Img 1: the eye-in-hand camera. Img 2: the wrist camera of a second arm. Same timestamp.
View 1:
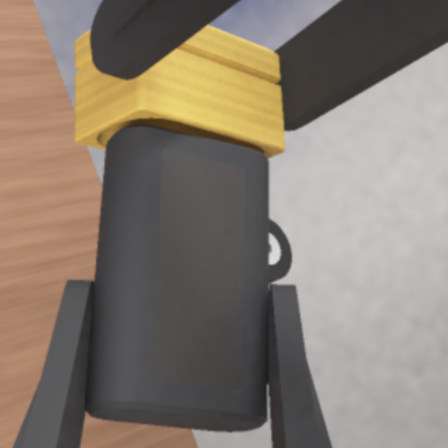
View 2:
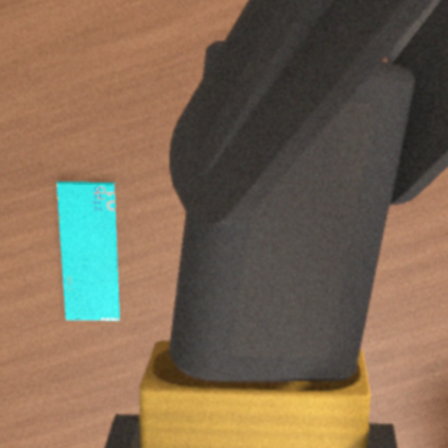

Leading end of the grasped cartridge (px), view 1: [189, 150]
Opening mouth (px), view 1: [183, 147]
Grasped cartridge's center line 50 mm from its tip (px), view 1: [177, 401]
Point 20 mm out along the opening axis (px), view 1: [186, 241]
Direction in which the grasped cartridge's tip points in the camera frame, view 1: [0.03, -0.92, 0.40]
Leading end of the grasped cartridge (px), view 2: [263, 363]
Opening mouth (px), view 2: [257, 366]
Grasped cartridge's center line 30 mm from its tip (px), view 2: [289, 199]
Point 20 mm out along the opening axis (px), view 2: [259, 260]
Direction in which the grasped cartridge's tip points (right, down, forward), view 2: [-0.15, 0.92, 0.36]
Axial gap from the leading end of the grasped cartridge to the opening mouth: 2.0 mm
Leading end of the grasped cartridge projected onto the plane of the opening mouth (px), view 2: [262, 373]
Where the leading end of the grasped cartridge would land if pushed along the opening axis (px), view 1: [188, 141]

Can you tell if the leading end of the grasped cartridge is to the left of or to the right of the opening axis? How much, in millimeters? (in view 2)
Right, 1.1 mm

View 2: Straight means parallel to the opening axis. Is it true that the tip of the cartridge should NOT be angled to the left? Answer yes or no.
yes

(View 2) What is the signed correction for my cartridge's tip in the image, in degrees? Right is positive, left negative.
7°

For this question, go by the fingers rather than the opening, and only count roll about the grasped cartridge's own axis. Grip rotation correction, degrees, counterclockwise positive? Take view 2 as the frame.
+24°

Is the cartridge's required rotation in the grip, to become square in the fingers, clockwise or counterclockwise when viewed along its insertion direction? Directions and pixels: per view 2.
Counterclockwise

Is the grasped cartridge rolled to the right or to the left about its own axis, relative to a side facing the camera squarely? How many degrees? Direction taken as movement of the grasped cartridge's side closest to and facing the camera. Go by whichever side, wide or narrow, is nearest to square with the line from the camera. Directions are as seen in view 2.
Right, 19°

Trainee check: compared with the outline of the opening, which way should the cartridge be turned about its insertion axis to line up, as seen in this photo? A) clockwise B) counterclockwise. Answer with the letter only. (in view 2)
A

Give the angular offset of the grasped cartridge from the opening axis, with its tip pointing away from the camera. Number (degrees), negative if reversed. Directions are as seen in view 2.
1

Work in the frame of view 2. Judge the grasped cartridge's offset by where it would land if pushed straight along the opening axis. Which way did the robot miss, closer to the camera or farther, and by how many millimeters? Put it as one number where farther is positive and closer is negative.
-3.1 mm

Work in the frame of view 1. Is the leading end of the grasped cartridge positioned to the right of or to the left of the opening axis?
Right
